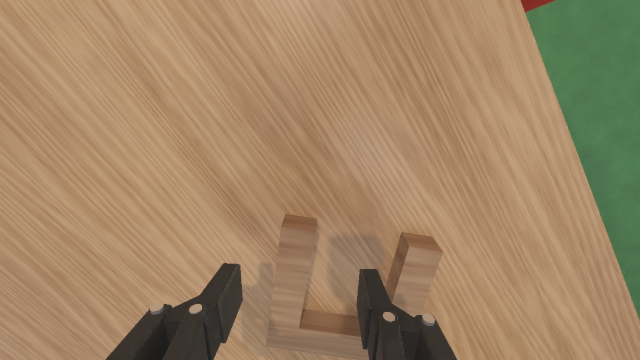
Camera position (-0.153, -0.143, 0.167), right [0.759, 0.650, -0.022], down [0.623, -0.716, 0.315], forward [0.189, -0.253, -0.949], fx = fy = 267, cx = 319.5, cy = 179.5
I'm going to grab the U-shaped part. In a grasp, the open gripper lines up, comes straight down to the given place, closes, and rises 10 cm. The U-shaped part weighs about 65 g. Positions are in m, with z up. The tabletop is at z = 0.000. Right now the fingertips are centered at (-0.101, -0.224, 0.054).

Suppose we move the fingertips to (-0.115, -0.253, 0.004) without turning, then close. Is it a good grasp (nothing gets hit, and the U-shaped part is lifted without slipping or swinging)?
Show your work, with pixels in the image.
Open fingertips: (222, 250) and (307, 253)
Their height above the table: 0.004 m
Way in: a finger hits the U-shaped part at (306, 251).
Answer: No
